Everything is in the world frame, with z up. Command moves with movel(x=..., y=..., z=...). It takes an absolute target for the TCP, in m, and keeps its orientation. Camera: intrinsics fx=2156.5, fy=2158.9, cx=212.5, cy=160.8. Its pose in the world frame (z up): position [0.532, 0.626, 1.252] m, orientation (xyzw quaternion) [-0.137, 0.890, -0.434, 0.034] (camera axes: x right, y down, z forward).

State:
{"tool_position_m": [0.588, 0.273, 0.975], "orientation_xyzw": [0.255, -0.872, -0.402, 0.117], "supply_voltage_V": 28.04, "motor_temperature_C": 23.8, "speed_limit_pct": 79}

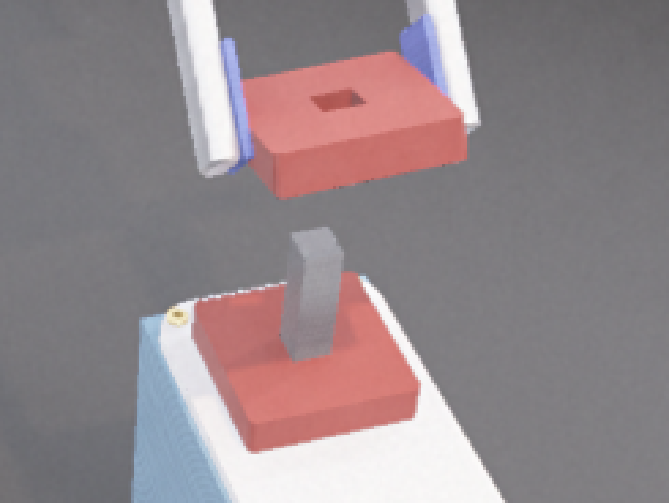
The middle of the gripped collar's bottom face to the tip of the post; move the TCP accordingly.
movel(x=0.591, y=0.270, z=0.946)

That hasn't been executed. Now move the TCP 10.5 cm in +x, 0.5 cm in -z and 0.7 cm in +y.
movel(x=0.693, y=0.280, z=0.970)

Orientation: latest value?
[0.255, -0.872, -0.402, 0.117]
